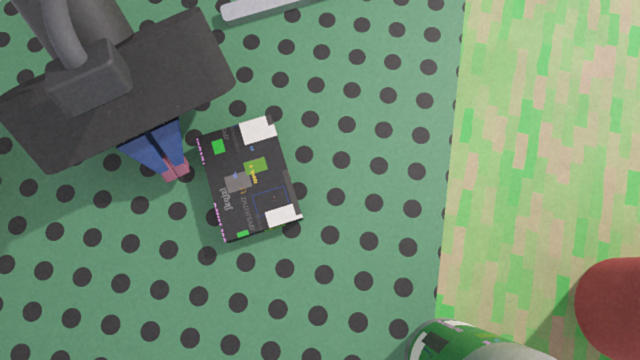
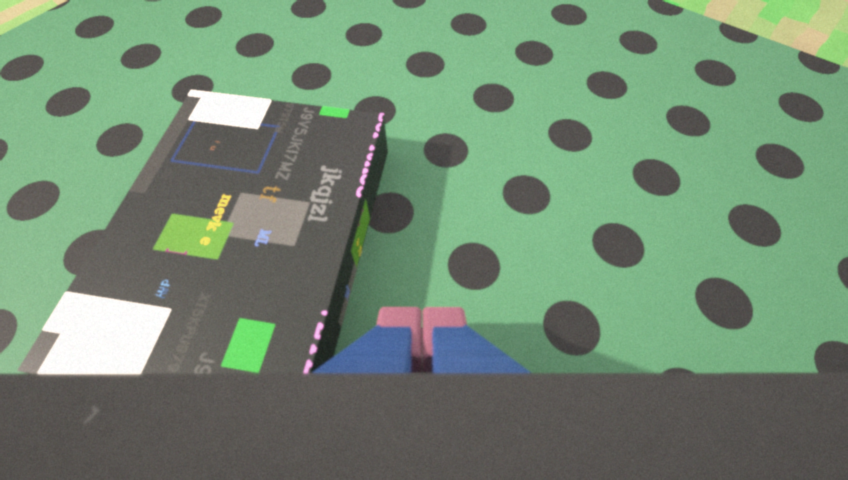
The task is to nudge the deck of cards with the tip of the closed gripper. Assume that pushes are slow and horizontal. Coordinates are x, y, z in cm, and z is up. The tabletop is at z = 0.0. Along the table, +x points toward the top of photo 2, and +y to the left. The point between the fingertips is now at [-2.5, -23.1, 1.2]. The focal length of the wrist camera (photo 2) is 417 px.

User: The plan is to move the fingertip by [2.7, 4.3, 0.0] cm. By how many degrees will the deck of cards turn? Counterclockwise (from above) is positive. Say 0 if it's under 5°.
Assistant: 0
